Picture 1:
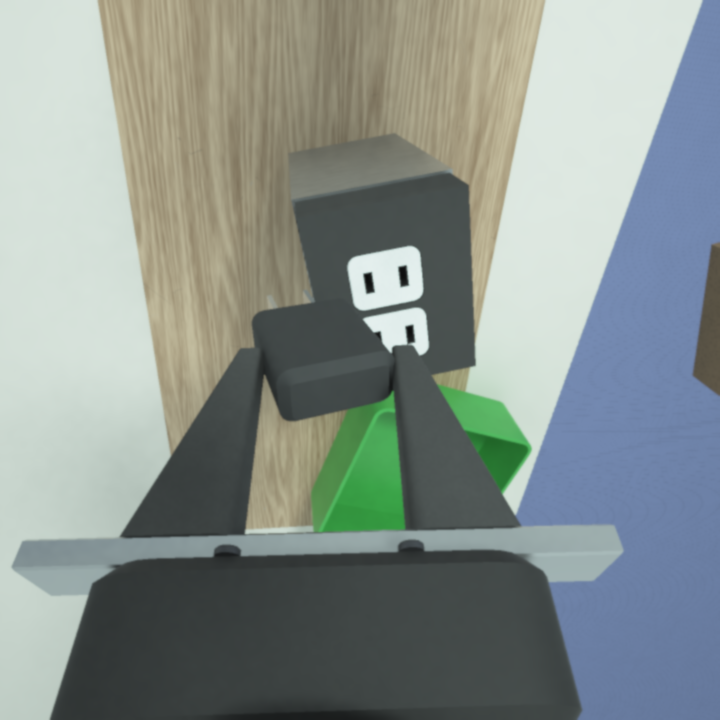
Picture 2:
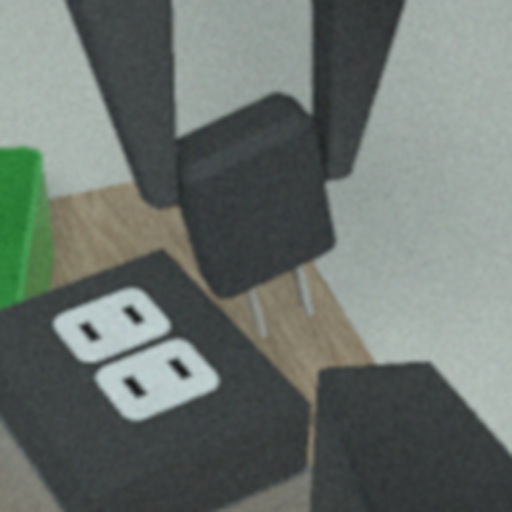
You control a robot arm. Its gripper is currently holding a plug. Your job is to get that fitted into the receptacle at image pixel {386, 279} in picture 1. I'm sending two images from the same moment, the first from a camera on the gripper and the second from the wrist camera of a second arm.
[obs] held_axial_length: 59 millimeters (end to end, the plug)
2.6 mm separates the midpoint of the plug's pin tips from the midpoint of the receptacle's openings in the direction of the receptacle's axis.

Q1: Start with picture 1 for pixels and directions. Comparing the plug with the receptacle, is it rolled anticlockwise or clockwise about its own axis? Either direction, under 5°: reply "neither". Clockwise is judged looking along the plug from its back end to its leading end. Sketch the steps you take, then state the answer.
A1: Across its leading end, its midline runs from x=267, y=303 to x=307, y=297
Matched to the receptacle, that would run from x=268, y=306 to x=306, y=294
So it's rolled about 8° clockwise
Final answer: Clockwise
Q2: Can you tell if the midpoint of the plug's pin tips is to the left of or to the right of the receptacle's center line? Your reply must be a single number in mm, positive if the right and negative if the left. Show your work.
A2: Leading end at x=287, y=300, receptacle at x=386, y=279
Gap along the axis ≈ 2.6 mm
Pushed straight in, it lands at x=287, y=297
Its miss has a component of 100.3 px to the left
Scale that way ≈ 2.79 px/mm
Offset = 100.3 / 2.79 = 35.9 mm
Final answer: -35.9
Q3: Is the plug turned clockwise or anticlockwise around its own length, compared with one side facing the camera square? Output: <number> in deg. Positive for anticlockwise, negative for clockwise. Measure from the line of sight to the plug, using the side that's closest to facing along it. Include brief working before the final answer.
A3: Across its leading end, its midline runs from x=267, y=303 to x=307, y=297
Square to the camera, that would run from x=269, y=310 to x=305, y=290
So it's rolled about 23° clockwise
Final answer: -23
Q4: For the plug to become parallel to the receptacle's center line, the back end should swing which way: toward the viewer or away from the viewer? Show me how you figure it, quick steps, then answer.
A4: If it were straight, the plug would be seen about 24° from end-on
It's seen about 27° from end-on
Its back end leans 27 - 24 = 3° away from the viewer, so its leading end points toward the viewer
Final answer: Toward
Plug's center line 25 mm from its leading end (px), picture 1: x=306, y=332
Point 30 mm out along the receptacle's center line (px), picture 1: x=403, y=315
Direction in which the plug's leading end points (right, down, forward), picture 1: [-0.35, -0.49, 0.80]
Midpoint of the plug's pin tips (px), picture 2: x=283, y=320
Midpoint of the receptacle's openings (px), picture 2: x=157, y=377
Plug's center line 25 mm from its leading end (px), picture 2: x=264, y=245
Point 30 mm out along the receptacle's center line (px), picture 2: x=152, y=280
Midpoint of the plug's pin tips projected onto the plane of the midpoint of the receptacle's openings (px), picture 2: x=282, y=328
